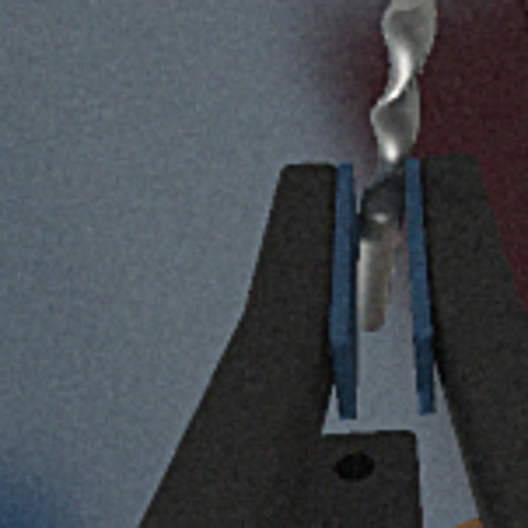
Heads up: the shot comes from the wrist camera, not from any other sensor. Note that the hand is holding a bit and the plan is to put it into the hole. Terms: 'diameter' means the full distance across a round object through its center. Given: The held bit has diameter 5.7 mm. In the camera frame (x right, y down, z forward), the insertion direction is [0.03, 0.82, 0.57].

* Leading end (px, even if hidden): x=366, y=318
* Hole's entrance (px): x=354, y=464
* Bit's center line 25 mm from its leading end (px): x=381, y=212
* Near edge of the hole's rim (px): x=356, y=478
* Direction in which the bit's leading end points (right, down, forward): [-0.14, 0.58, 0.81]
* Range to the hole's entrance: 18.5 cm
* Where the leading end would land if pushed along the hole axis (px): x=381, y=466

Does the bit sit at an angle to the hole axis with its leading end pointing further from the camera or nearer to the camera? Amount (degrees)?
21 degrees further

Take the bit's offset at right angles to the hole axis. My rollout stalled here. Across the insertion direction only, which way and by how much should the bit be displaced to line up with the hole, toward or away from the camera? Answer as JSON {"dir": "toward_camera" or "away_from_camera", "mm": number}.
{"dir": "away_from_camera", "mm": 1}

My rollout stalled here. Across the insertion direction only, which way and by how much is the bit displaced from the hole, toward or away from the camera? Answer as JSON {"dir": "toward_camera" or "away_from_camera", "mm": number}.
{"dir": "toward_camera", "mm": 1}

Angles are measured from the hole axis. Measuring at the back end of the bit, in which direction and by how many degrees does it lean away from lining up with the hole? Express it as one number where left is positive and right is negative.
-7°

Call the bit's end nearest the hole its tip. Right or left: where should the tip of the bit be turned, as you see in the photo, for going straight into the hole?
right
